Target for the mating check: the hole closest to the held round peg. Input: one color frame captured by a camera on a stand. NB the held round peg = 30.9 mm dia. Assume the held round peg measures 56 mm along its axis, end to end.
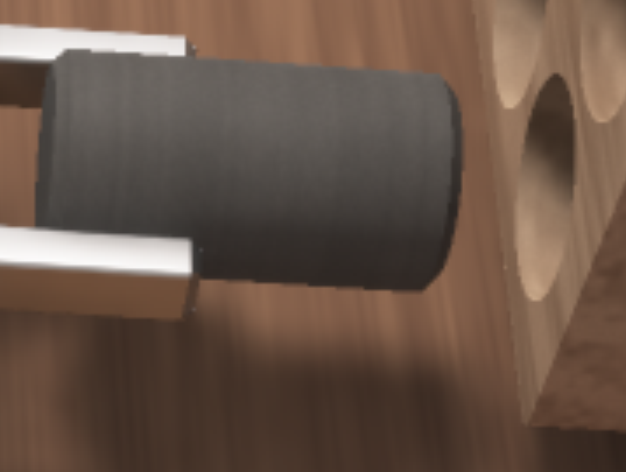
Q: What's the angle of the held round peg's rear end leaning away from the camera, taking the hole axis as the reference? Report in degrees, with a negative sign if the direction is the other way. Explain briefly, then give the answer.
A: If it were straight, the held round peg would be seen about 78° from end-on
It's seen about 78° from end-on
Its rear end leans 78 - 78 = 0°
Answer: 0
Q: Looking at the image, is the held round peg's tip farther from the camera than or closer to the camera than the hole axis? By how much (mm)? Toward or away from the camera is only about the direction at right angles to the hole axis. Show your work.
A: Tip at (440, 184), hole at (544, 188)
Gap along the axis ≈ 14.7 mm
Pushed straight in, it lands at (542, 191)
Its miss has a component of 1.9 px farther from the camera
Scale that way ≈ 1.75 px/mm
Offset = 1.9 / 1.75 = 1.1 mm
Answer: farther, 1.1 mm
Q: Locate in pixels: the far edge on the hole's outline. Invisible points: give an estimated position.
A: (517, 186)
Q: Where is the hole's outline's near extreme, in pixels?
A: (573, 190)
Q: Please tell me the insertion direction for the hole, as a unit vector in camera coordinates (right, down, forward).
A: [1.00, 0.06, 0.06]
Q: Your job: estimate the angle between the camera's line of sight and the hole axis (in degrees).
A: 76°
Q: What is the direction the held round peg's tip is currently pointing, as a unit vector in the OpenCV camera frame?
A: [1.00, 0.06, 0.06]
